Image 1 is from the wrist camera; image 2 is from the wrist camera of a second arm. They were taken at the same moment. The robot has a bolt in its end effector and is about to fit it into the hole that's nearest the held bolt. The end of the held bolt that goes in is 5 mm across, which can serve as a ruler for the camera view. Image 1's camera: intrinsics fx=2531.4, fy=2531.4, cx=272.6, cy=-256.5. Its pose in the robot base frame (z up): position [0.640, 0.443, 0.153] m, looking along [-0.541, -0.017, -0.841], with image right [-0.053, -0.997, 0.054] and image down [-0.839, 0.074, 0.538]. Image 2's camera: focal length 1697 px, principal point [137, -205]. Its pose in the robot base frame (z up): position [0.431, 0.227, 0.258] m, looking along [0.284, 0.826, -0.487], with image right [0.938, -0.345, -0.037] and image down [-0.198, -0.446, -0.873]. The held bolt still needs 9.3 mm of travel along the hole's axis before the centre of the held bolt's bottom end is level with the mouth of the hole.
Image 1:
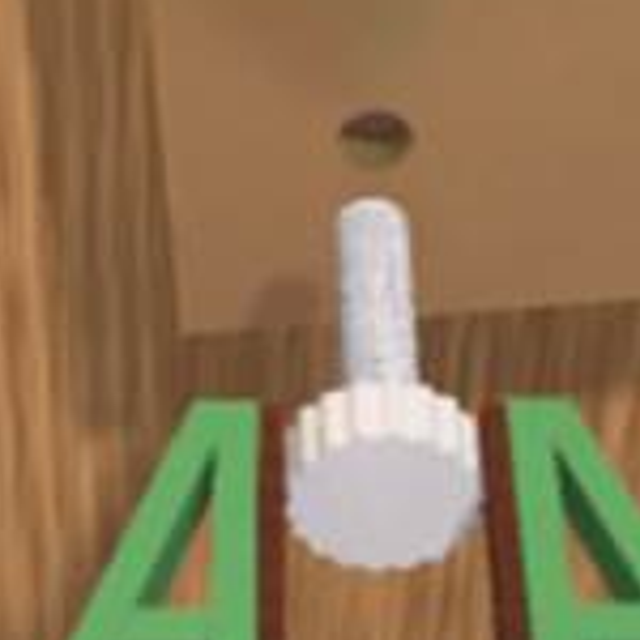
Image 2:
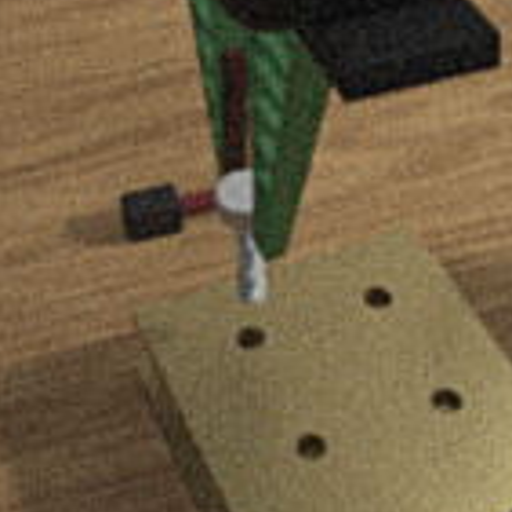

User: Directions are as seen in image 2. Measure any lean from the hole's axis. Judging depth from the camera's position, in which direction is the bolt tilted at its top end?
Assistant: Away from the camera's position
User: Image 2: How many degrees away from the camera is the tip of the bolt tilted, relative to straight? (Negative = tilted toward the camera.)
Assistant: -3°
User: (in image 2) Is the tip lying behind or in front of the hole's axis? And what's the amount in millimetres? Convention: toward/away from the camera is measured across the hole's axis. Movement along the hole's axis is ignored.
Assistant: 1.3 mm behind
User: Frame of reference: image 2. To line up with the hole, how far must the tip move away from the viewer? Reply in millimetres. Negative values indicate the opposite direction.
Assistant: -1.3
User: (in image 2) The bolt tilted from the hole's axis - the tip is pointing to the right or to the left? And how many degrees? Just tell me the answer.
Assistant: 1 deg right
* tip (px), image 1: [370, 225]
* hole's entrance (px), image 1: [374, 141]
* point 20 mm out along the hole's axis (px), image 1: [402, 350]
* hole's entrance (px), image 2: [250, 337]
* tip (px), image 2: [251, 295]
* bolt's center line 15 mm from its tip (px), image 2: [250, 230]
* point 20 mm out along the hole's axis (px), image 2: [249, 257]
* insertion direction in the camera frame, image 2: [0.04, 0.87, 0.49]
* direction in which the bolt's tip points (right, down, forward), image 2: [0.05, 0.90, 0.44]
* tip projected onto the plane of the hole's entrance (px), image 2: [251, 332]
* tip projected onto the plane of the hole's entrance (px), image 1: [359, 133]
